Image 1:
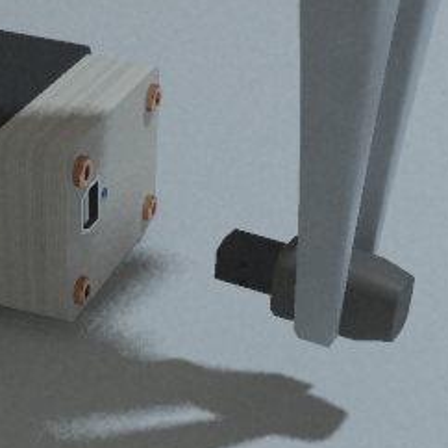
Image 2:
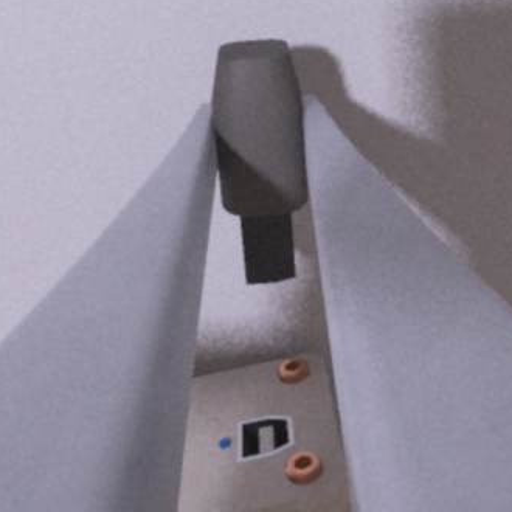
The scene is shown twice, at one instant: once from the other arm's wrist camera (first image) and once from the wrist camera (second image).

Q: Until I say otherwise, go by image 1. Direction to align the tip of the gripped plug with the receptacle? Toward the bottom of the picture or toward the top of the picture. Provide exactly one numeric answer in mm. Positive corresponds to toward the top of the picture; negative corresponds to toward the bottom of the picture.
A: +3.6
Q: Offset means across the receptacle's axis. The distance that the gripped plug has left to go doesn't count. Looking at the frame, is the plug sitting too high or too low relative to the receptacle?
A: Too low
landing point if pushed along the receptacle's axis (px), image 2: [310, 426]
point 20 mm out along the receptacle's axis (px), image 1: [190, 228]
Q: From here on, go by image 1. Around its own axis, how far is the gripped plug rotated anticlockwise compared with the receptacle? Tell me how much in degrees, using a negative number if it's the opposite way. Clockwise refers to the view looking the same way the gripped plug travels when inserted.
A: -2
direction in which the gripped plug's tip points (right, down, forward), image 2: [0.07, 0.94, 0.34]
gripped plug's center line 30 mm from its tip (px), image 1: [380, 302]
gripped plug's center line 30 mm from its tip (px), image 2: [255, 77]
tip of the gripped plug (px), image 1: [223, 256]
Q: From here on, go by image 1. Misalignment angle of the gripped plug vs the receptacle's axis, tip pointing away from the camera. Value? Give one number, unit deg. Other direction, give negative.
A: +8
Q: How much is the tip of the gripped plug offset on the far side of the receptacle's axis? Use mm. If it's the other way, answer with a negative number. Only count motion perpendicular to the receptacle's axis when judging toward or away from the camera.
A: -6.4
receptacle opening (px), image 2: [265, 436]
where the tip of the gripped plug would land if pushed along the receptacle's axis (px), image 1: [75, 224]
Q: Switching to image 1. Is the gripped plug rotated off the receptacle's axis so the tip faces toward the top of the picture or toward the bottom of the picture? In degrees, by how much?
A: up, 4°
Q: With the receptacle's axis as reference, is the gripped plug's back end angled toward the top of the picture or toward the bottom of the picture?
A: down
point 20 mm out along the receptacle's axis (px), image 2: [236, 330]
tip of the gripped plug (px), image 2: [271, 270]
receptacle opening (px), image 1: [90, 207]
